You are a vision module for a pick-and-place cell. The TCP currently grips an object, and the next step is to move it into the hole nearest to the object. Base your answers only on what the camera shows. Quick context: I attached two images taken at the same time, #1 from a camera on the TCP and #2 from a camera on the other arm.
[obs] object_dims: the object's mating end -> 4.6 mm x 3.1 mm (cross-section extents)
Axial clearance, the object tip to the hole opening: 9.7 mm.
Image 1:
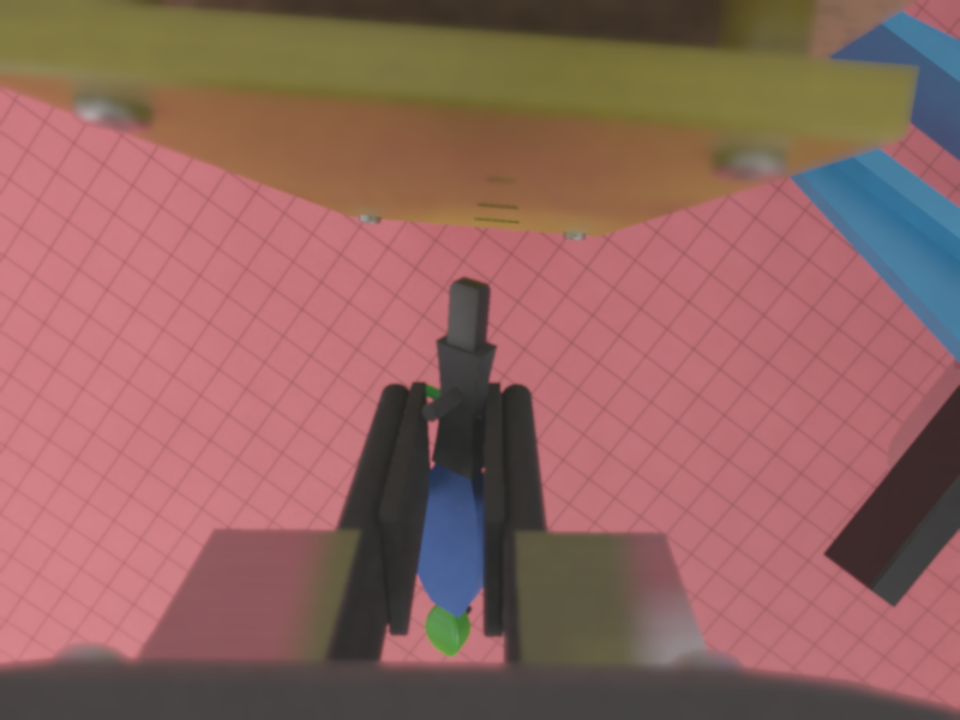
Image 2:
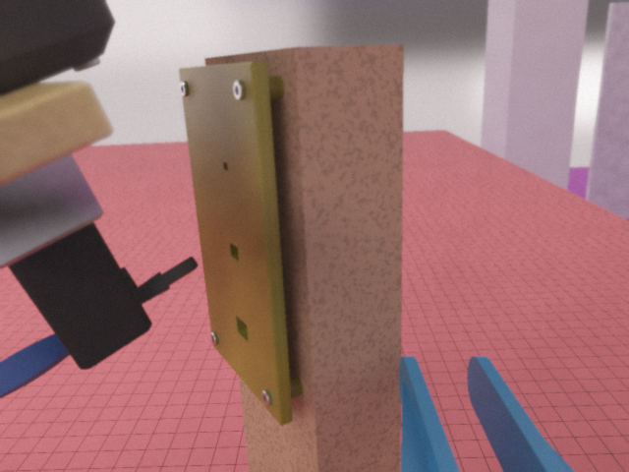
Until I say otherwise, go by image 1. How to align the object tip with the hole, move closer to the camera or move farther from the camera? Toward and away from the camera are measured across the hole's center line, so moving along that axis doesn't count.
closer

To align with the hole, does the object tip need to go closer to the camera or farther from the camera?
closer

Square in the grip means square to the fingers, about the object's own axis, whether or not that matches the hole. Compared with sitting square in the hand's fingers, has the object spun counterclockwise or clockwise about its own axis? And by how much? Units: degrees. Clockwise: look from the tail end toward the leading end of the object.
counterclockwise, 32 degrees

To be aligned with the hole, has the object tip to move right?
yes

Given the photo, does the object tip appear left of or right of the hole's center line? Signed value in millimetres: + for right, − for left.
-3

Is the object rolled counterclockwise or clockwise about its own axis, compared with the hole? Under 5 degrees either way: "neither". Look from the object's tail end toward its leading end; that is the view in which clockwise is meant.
counterclockwise

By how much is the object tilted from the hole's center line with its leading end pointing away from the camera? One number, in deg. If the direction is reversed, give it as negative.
-20

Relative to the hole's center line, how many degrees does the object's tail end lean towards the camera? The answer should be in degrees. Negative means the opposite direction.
-20

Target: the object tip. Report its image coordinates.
(470, 282)

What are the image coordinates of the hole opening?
(498, 206)

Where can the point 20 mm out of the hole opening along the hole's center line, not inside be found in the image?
(485, 364)

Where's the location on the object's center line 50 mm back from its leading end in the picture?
(452, 561)

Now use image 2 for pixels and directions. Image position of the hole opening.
(234, 251)

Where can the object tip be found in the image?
(195, 261)

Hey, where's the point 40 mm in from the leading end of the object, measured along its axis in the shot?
(44, 355)

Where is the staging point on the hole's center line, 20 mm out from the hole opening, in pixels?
(157, 269)

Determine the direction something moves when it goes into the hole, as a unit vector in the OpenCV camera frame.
[0.85, -0.20, 0.48]

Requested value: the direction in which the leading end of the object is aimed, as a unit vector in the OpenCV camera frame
[0.78, -0.52, 0.34]

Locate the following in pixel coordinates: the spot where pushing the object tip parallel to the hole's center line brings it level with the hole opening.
(230, 253)

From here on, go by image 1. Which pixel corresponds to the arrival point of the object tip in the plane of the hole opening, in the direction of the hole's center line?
(476, 205)

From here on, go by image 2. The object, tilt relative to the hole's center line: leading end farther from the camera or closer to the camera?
closer
